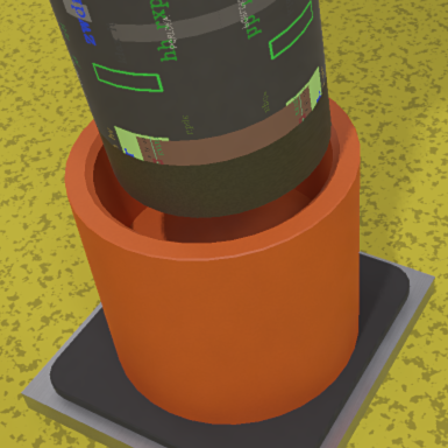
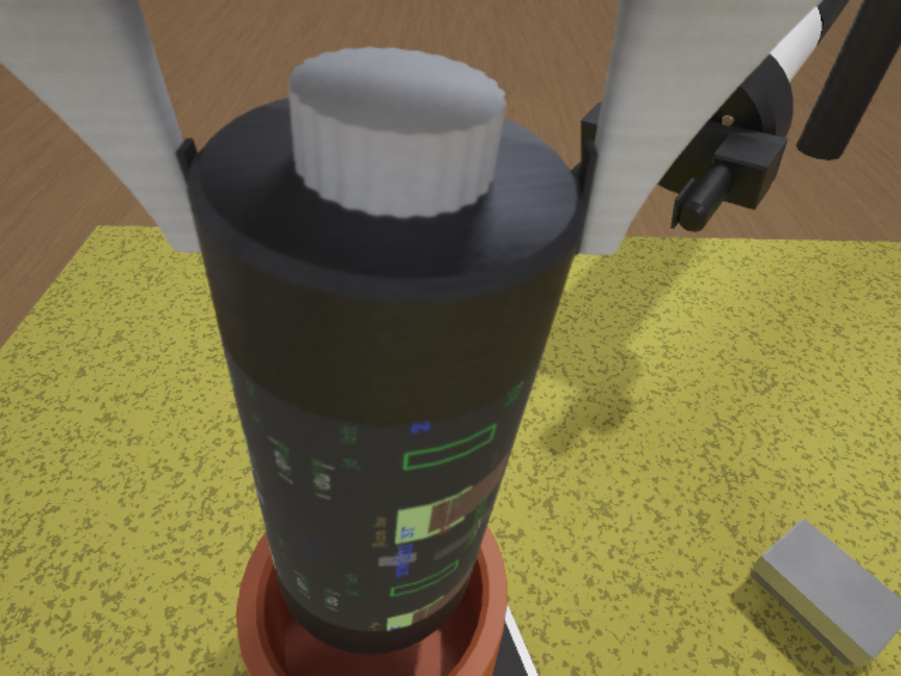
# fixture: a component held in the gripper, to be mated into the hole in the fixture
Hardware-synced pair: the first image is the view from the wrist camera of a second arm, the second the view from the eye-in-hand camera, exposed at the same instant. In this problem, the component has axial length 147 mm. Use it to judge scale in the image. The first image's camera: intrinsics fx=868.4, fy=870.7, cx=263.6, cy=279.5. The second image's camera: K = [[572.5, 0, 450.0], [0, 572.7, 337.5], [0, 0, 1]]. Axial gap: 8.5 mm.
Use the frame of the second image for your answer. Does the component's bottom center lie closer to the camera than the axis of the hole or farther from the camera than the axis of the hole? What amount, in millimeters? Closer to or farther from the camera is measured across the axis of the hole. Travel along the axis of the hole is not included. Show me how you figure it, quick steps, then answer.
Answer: The second image: bottom at [376, 551], hole at [374, 583]
The first image: bottom at [221, 141], hole at [211, 153]
Let g be the gap along the axis, d the offset away from the second image's camera, and s the offset to the right in the second image
s ≈ 2.2 mm
In the second image it looks 9.3 mm out along the axis: 0.39 g + 0.92 d - 0.01 s = 9.3
In the first image it looks 2.9 mm out along the axis: 0.78 g - 0.43 d - 0.45 s = 2.9
Solving: g = 8.6 mm, d = 6.5 mm
Final answer: Farther, 6.5 mm
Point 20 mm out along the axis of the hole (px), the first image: [203, 95]
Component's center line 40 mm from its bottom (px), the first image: [192, 17]
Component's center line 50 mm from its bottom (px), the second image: [380, 464]
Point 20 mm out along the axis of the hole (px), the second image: [369, 555]
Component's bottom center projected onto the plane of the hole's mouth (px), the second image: [378, 562]
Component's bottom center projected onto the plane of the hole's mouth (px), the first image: [224, 164]
